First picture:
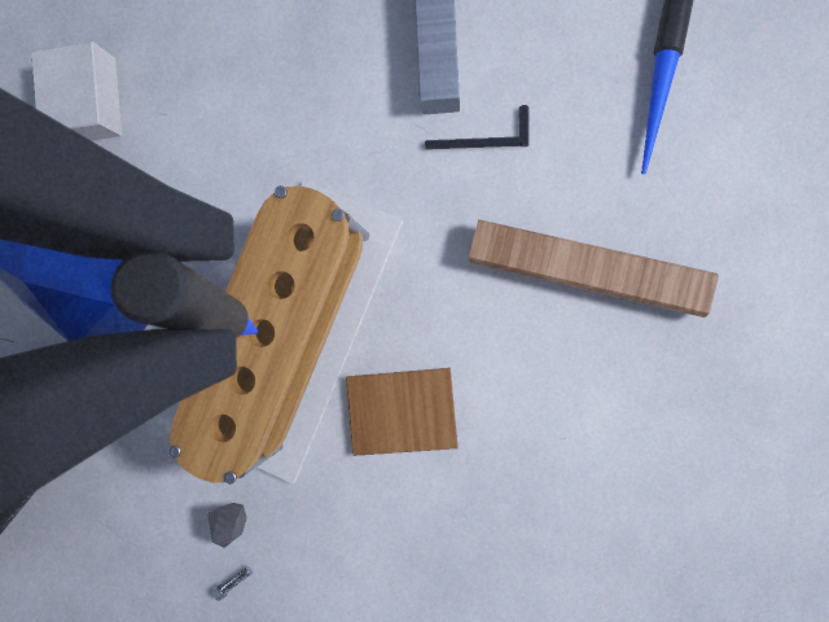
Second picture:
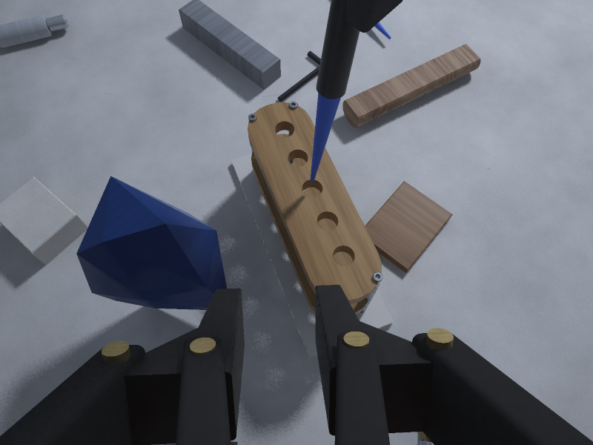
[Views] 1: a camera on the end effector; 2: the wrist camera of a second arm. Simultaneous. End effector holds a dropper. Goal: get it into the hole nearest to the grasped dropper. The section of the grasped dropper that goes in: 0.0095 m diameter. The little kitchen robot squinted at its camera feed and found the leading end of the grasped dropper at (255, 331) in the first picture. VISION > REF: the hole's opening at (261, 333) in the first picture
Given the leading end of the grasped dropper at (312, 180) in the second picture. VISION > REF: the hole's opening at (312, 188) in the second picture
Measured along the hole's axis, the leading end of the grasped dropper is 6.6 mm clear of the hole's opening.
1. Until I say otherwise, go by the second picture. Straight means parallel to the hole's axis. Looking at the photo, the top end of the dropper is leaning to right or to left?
right
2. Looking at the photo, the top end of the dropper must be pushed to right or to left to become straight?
left
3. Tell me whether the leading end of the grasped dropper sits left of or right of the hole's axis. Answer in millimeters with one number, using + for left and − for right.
+0.5
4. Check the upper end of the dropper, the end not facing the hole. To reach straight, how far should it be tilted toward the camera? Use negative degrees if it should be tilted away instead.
13°
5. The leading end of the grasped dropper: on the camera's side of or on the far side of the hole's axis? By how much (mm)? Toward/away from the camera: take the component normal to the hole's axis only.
Far side, 0.6 mm
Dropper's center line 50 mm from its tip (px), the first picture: (227, 319)
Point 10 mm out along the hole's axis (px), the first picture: (251, 333)
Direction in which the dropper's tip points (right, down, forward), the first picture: [-0.11, 0.11, 0.99]
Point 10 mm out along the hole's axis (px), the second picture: (313, 178)
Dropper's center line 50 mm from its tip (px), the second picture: (329, 94)
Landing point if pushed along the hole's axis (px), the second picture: (311, 187)
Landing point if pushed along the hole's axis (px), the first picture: (262, 330)
